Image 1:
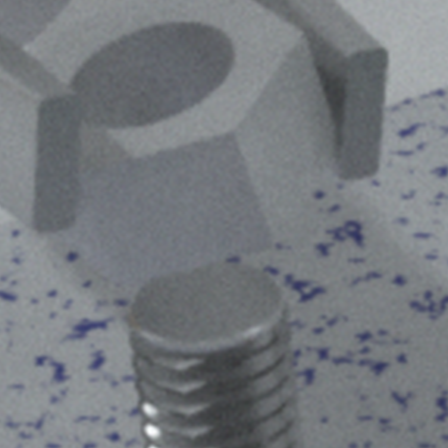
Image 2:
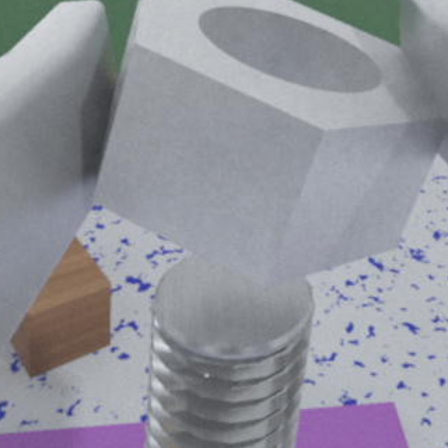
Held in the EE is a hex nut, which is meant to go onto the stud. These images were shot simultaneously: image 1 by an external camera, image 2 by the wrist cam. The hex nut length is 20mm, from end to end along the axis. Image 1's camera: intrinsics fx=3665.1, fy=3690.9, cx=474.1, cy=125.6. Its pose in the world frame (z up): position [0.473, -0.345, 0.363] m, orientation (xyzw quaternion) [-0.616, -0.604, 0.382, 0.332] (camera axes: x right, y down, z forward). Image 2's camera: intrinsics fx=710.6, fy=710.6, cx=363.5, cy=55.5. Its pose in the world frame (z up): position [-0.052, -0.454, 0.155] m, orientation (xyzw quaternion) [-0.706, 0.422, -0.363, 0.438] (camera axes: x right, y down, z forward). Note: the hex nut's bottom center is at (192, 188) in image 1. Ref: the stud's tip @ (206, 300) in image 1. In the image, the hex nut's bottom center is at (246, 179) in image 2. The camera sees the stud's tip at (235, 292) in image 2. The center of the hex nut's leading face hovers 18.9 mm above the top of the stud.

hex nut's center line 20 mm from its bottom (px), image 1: (151, 76)
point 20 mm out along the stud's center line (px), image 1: (191, 181)
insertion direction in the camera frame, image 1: [0.07, 0.87, 0.49]
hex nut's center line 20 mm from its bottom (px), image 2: (291, 49)
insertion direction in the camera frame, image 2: [-0.14, 0.92, 0.35]
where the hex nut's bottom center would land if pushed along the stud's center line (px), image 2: (235, 291)
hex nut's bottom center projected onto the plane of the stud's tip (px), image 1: (206, 301)
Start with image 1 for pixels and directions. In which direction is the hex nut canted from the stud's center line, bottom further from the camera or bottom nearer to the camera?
further
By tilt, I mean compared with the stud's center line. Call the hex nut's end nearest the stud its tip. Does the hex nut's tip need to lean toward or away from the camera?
It needs to lean toward the camera.
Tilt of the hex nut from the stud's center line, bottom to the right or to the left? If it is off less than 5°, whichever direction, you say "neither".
right
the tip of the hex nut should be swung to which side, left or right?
left
